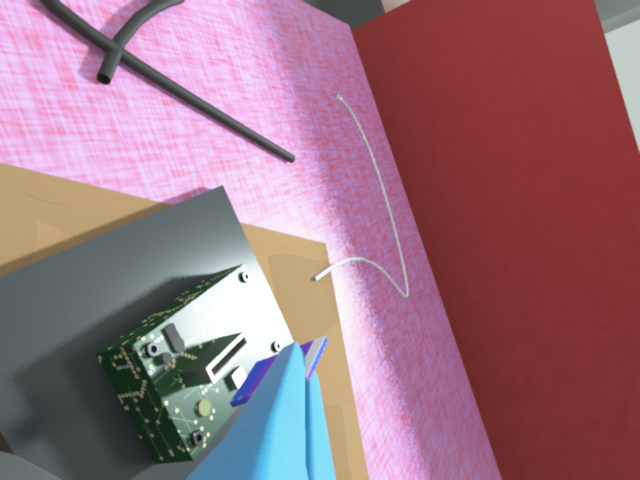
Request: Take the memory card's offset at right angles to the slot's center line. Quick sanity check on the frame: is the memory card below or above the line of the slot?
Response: Below

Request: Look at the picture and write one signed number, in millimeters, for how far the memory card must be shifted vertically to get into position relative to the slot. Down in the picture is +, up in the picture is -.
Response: -11 mm

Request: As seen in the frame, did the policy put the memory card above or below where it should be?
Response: Below

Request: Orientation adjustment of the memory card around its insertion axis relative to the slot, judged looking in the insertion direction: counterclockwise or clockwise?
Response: clockwise

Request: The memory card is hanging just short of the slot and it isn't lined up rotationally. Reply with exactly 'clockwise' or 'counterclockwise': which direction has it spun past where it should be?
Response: counterclockwise

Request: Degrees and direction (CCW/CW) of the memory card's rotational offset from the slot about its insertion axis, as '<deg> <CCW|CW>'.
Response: 4.3 CCW

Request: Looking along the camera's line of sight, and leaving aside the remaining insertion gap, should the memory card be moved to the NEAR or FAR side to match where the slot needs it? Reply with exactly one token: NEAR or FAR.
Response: FAR

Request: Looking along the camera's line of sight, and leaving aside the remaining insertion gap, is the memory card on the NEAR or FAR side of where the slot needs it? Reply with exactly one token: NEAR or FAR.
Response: NEAR

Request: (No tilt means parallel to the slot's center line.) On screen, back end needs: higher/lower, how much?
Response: Lower, 7.6°
